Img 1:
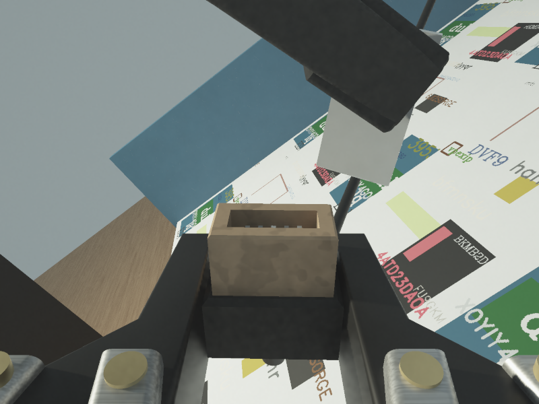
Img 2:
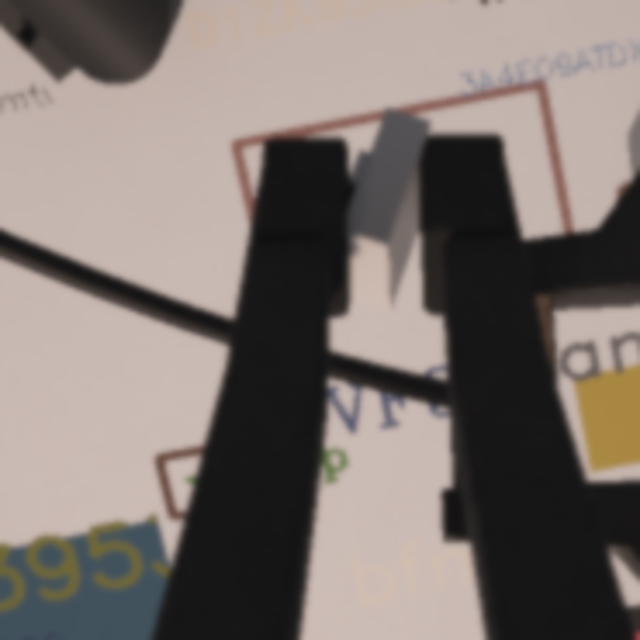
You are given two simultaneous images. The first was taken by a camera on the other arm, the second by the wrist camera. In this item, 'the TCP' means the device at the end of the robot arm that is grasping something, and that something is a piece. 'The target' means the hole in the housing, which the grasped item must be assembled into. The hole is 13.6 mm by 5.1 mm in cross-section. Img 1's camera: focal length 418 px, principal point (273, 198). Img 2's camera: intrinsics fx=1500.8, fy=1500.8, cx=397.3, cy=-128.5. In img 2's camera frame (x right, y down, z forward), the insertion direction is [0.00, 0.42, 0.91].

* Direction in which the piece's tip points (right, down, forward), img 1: [-0.15, 0.87, 0.47]
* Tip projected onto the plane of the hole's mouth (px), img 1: (352, 179)
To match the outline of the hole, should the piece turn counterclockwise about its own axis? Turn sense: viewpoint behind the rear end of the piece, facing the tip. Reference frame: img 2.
Yes
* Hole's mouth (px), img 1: (273, 218)
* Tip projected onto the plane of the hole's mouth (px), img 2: (390, 258)
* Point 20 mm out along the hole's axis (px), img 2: (526, 356)
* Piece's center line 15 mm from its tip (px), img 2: (388, 209)
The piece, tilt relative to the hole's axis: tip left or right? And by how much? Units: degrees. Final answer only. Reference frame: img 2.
1° right
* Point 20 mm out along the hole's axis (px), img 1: (273, 86)
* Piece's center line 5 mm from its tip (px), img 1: (360, 146)
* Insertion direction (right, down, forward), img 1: [0.00, 0.88, 0.48]
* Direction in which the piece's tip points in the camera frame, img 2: [0.01, 0.56, 0.83]
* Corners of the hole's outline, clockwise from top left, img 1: (230, 209), (317, 210), (319, 228), (226, 227)
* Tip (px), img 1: (353, 172)
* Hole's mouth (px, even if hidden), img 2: (512, 379)
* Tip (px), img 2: (390, 255)
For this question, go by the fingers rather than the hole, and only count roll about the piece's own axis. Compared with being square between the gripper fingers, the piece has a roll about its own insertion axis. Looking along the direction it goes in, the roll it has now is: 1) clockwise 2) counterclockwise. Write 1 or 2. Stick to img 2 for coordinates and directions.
1
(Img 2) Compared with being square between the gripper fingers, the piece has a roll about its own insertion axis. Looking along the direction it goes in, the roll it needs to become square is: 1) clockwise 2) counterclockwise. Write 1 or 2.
2
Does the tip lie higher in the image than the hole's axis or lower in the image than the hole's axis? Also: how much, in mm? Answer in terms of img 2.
13.7 mm higher
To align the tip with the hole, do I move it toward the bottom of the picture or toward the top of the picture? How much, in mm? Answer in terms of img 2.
13.7 mm down
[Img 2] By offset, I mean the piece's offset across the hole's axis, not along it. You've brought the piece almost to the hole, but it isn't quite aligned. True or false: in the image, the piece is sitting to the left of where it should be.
True
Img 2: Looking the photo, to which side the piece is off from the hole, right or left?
Left
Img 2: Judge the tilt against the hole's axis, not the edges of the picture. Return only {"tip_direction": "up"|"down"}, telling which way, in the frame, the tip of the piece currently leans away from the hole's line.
{"tip_direction": "down"}
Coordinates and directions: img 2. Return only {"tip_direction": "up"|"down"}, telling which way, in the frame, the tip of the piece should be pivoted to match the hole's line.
{"tip_direction": "up"}
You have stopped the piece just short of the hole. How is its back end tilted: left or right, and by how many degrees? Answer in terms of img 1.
Right, 9°
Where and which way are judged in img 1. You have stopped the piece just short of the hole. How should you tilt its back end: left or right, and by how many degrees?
Left, 9°
